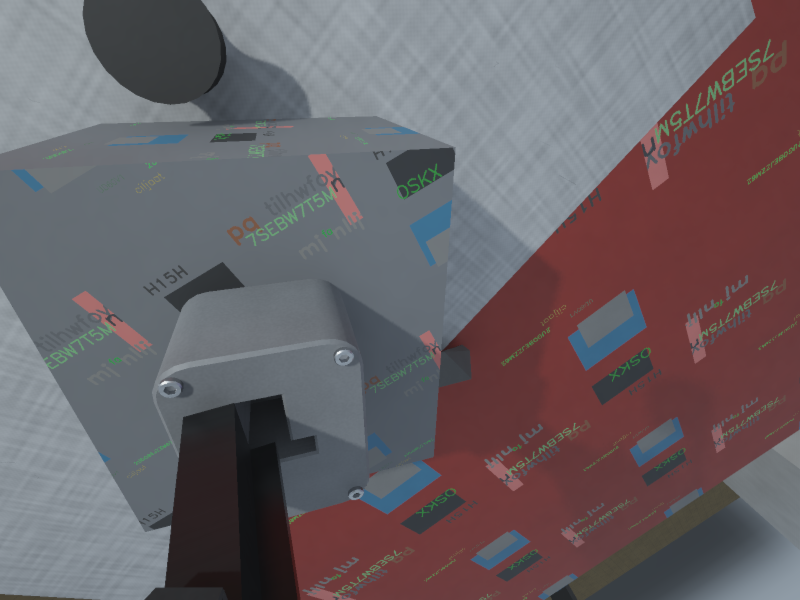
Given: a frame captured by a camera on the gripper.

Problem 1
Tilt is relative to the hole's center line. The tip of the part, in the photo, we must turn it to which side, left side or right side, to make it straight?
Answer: right
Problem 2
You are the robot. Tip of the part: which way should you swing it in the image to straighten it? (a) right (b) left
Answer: a
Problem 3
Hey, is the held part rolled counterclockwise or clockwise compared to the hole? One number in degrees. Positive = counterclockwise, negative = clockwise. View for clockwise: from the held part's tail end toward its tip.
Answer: 2
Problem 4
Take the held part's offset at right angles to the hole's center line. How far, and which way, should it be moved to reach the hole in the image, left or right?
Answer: 11.4 mm right
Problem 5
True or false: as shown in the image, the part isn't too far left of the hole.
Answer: False
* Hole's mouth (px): (266, 433)
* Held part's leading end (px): (222, 442)
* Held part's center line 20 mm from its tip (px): (222, 511)
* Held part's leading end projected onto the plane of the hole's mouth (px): (223, 435)
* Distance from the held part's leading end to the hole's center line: 11.4 mm
